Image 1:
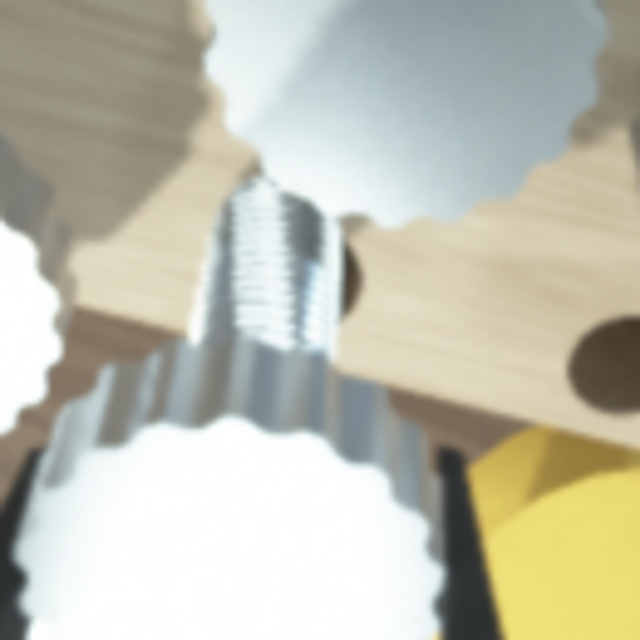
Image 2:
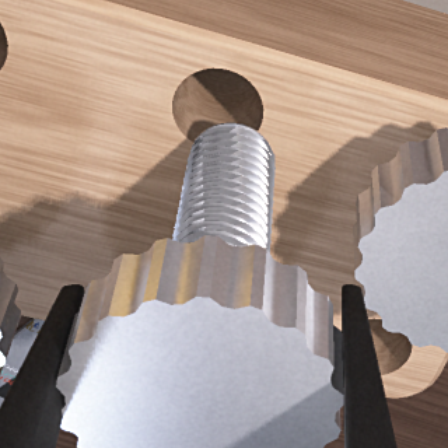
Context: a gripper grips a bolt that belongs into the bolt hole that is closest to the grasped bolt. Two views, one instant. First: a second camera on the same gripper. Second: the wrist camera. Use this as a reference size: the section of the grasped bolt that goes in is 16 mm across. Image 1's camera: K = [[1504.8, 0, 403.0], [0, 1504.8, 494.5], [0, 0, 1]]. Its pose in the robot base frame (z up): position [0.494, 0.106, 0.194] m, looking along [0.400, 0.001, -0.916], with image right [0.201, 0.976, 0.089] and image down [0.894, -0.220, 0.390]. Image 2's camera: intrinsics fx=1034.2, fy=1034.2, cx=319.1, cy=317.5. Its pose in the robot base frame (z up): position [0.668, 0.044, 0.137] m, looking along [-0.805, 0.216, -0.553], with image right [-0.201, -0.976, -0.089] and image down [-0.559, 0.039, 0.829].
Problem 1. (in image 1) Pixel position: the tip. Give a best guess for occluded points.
[277, 231]
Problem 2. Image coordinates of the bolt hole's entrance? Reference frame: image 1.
[300, 279]
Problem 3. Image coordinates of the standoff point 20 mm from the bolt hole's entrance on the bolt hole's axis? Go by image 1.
[291, 369]
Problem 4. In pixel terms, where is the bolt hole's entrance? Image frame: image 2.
[217, 110]
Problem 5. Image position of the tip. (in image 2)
[232, 159]
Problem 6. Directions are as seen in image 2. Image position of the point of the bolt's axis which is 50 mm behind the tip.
[209, 338]
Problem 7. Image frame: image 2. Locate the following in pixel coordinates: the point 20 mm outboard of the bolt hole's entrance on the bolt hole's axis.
[208, 169]
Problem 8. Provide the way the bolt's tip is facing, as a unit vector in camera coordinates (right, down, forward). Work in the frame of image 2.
[0.00, -0.64, 0.77]
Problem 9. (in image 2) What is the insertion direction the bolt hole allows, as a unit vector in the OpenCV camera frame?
[0.00, -0.64, 0.77]
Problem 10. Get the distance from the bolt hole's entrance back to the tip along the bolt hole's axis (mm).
2.6 mm
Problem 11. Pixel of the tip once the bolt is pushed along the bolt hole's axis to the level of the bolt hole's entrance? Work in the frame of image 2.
[233, 151]
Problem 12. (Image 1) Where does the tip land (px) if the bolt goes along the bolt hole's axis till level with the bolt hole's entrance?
[278, 221]
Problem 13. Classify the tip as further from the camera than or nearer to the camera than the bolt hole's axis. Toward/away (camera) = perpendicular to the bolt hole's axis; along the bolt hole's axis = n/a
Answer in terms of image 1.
nearer
